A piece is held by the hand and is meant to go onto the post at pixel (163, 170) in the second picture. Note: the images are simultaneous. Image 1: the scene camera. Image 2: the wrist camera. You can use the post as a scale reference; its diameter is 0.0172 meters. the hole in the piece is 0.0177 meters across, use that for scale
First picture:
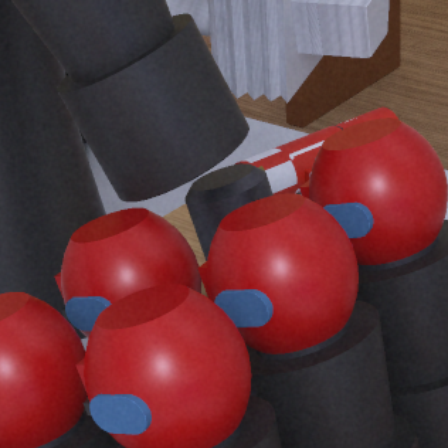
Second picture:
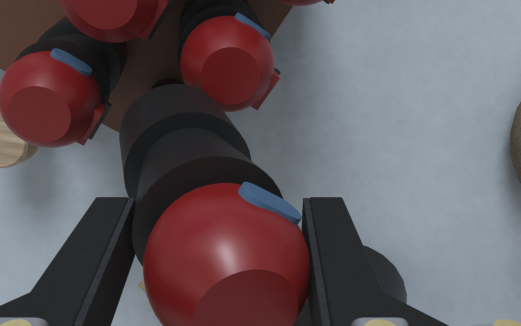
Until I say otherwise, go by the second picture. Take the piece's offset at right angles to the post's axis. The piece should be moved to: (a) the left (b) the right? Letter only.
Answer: a

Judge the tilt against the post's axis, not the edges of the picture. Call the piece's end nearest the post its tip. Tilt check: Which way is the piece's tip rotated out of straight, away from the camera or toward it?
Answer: The tip is rotated 3° away from the camera.

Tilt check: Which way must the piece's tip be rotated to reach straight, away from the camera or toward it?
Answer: The tip must be rotated 3° toward the camera.

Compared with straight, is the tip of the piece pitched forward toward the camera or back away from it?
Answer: The tip is pitched back away from the camera.

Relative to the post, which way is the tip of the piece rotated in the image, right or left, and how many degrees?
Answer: Left, 9 degrees

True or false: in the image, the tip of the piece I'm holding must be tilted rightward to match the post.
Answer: True

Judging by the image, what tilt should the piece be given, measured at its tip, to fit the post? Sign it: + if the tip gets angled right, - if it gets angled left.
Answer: 9°

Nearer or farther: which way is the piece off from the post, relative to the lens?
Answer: Nearer

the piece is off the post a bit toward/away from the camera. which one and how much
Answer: toward, 14 mm

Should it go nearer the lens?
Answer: No
